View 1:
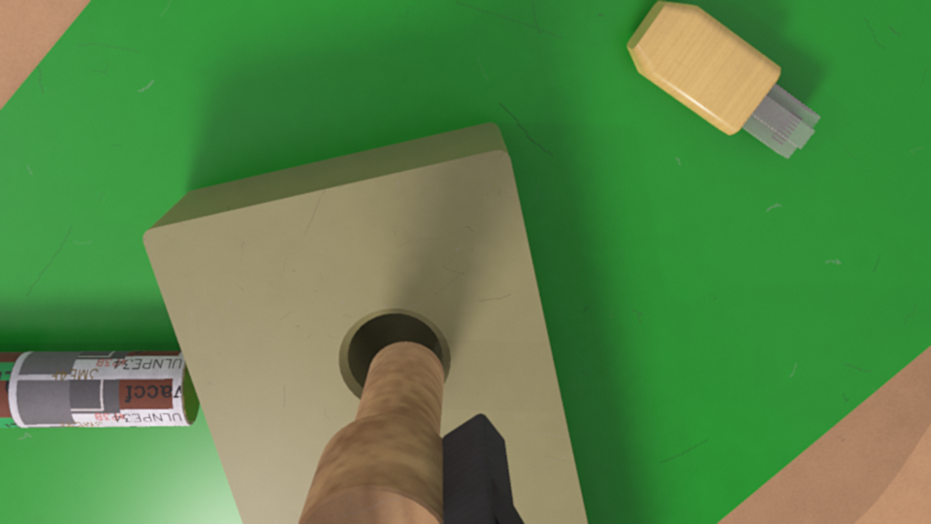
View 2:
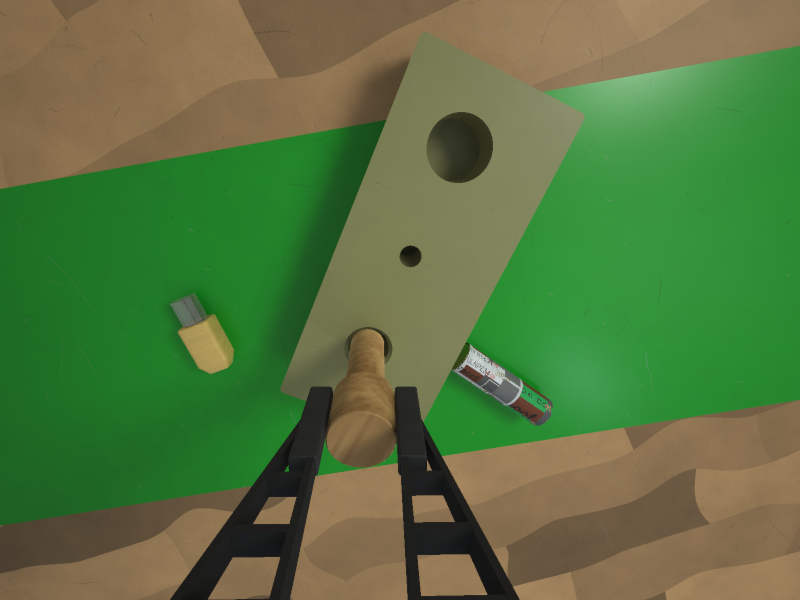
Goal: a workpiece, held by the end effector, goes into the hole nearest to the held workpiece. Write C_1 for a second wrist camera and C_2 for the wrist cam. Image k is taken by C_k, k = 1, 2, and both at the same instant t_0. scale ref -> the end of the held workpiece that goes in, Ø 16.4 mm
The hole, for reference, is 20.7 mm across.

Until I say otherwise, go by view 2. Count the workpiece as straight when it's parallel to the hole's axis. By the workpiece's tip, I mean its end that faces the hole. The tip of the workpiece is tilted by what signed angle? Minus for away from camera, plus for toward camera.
+3°

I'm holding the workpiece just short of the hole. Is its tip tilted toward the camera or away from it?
Toward the camera.

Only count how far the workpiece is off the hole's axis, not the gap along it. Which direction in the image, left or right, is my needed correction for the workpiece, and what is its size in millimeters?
Right, 0.6 mm

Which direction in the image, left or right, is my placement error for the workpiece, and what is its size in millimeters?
Left, 0.6 mm

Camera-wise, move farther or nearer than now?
Farther

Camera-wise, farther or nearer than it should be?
Nearer

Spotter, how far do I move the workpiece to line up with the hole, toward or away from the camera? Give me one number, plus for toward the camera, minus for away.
-4.0 mm
